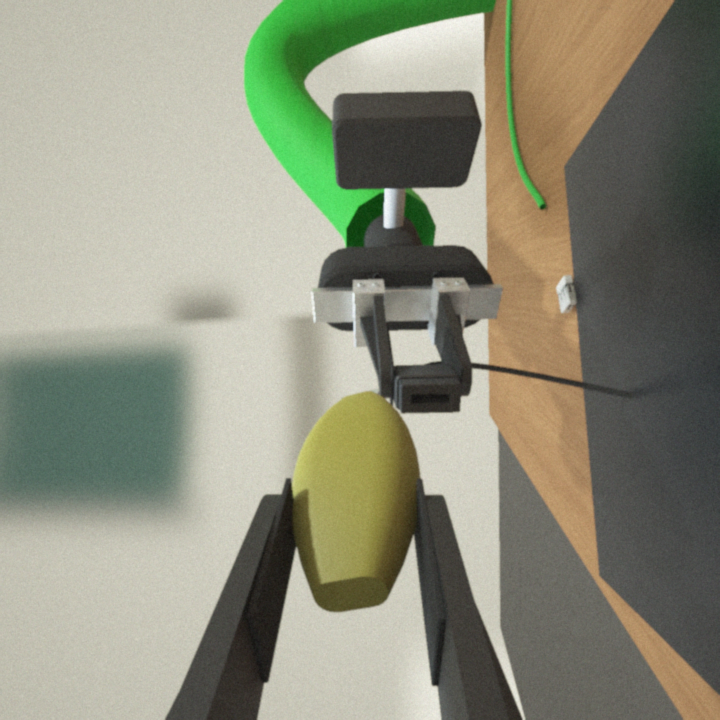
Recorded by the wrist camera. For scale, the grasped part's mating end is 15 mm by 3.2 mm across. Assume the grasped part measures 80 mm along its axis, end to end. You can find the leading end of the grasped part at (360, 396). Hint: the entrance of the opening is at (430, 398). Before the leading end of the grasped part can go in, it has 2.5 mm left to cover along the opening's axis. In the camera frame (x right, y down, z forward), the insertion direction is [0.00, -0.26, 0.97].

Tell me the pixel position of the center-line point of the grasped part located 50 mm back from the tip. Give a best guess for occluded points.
(355, 488)
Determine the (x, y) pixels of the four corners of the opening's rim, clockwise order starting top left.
(411, 395), (450, 394), (449, 402), (411, 403)
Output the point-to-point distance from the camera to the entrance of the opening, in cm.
15.8 cm
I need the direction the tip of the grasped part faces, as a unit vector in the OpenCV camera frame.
[0.03, -0.42, 0.91]
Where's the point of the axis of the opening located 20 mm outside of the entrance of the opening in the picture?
(441, 419)
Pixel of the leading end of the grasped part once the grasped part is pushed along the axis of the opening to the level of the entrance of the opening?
(360, 394)
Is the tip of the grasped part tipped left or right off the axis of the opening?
Right
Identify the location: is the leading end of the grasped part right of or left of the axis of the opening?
Left
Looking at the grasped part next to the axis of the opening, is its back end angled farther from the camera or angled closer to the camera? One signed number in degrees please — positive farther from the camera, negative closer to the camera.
9
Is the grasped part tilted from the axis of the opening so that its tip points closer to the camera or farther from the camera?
Closer
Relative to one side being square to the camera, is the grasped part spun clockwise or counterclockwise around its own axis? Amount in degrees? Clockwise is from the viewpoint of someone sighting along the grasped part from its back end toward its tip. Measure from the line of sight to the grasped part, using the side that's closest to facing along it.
Counterclockwise, 19°
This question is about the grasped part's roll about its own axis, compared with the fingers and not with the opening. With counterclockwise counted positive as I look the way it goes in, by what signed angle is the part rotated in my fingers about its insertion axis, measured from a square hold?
16°
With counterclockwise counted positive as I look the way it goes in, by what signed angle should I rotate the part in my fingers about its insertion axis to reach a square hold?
-16°
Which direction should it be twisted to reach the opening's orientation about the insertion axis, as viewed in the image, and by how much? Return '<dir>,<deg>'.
clockwise,16
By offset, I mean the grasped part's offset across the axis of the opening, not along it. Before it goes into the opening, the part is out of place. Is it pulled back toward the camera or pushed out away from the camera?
Pulled back
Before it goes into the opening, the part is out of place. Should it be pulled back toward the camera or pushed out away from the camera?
Pushed out
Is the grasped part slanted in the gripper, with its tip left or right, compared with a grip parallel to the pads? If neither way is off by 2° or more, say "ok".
ok
